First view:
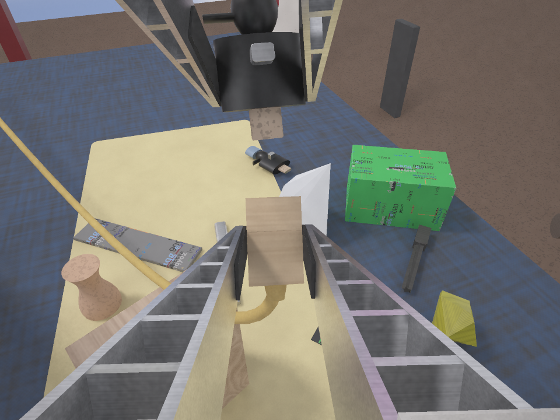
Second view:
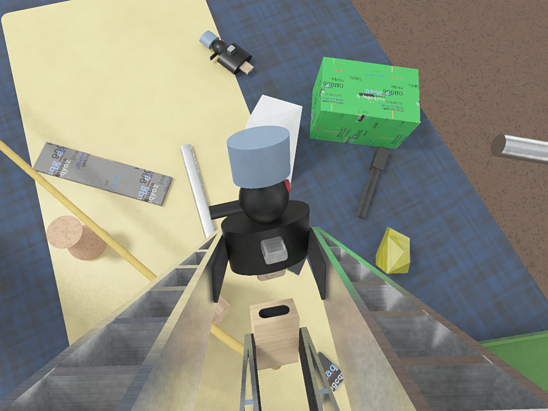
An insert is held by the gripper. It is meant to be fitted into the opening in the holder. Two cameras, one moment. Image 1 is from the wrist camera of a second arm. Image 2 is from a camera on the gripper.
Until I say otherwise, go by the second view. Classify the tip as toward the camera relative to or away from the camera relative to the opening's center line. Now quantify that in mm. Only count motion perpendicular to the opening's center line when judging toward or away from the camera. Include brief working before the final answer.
The second view: tip at (271, 275), opening at (274, 311)
The first view: tip at (267, 138), opening at (272, 197)
Let g be the gap along the axis, d the offset away from the second view's camera, and s the offset to the right in the second view
s ≈ -0.7 mm
In the second view it looks 13.1 mm out along the axis: 0.66 g + 0.75 d = 13.1
In the first view it looks 20.2 mm out along the axis: 1.0 g - 0.02 d = 20.2
Solving: g = 20.2 mm, d = -0.3 mm
So: 0.3 mm toward

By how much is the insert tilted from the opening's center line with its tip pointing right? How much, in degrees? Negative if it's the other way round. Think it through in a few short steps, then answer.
Tip at (271, 275)
50 mm back along its center line: (261, 173)
If it were straight, that would be at (268, 153)
The difference has a component of 6.7 px left
At about 3.43 px/mm, that's 6.7 / 3.43 = 2.0 mm
Its back end leans asin(2.0 / 50) = 2° that way, so its tip points right
So: +2

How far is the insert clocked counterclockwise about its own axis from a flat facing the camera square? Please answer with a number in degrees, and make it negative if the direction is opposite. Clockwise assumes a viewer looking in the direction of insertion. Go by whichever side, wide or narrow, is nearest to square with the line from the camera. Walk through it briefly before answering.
Across its tip, its midline runs from (258, 278) to (284, 271)
Square to the camera, that would run from (257, 276) to (285, 273)
So it's rolled about 10° counterclockwise
So: +10

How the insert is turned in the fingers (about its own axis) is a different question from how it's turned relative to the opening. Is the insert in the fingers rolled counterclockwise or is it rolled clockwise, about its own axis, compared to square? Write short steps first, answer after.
Across its tip, its midline runs from (258, 278) to (284, 271)
Square in the fingers, that would run from (257, 275) to (285, 274)
So it's rolled about 13° counterclockwise
So: Counterclockwise

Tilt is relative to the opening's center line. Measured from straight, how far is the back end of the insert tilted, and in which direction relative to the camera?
12°, toward the camera
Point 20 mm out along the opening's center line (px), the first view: (269, 139)
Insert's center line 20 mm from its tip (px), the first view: (261, 78)
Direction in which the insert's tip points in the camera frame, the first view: [0.10, 0.97, 0.22]
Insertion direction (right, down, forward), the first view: [0.04, 1.00, 0.02]
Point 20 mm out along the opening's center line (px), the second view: (273, 275)
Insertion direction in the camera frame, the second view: [0.02, 0.84, 0.54]
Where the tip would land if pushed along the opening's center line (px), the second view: (272, 311)
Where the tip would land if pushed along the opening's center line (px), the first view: (270, 197)
